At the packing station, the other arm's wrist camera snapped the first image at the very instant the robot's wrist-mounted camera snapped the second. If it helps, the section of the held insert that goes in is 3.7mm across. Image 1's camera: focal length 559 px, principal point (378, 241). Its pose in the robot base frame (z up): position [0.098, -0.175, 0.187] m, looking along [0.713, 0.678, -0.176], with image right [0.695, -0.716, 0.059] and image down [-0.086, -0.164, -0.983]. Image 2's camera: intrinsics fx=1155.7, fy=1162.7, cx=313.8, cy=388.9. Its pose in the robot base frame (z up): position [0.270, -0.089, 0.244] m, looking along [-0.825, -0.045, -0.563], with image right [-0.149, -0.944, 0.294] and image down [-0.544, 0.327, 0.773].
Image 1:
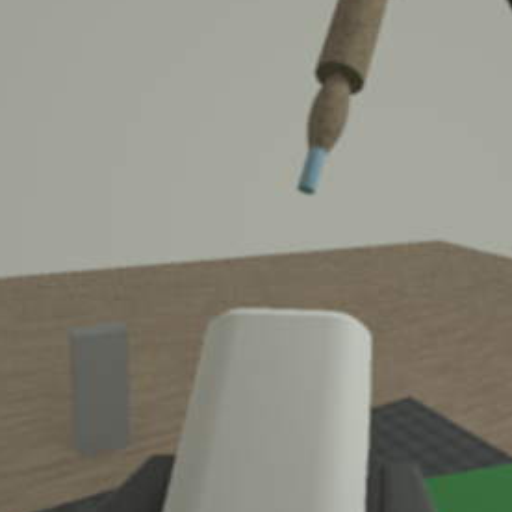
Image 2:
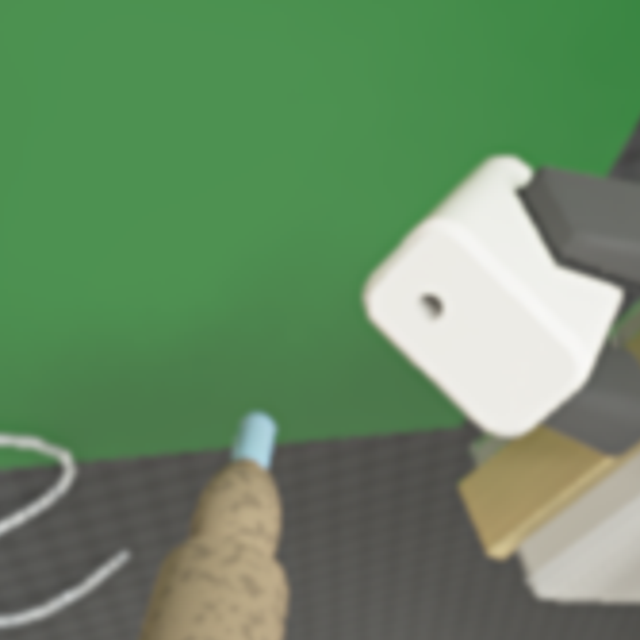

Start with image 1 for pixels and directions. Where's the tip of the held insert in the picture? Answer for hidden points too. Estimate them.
(305, 190)

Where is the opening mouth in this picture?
(293, 380)

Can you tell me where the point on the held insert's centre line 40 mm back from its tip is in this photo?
(352, 35)

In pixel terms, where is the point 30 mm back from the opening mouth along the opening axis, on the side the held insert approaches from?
(314, 219)

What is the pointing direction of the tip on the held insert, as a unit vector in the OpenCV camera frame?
[-0.21, 0.90, -0.37]

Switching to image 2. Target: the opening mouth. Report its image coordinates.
(429, 307)

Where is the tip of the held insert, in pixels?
(256, 428)

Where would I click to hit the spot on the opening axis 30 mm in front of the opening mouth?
(353, 400)

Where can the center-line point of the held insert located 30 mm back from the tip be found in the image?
(218, 607)

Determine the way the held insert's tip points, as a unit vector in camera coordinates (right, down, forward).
[0.06, -0.46, 0.89]

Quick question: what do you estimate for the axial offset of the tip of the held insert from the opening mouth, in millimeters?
42 mm

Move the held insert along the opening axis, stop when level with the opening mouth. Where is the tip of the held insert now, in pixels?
(384, 292)

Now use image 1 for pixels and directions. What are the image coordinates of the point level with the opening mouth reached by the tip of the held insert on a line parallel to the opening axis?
(276, 394)

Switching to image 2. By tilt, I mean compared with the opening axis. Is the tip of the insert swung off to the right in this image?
No.

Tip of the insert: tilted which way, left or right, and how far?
18.4° to the left

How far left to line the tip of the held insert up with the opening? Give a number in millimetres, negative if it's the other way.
-6

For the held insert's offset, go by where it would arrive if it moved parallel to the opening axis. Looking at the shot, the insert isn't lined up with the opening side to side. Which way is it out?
Left

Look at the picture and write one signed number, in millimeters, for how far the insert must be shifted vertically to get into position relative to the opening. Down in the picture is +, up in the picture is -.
+1 mm

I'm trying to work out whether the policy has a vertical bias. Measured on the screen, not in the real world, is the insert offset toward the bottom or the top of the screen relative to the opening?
Top
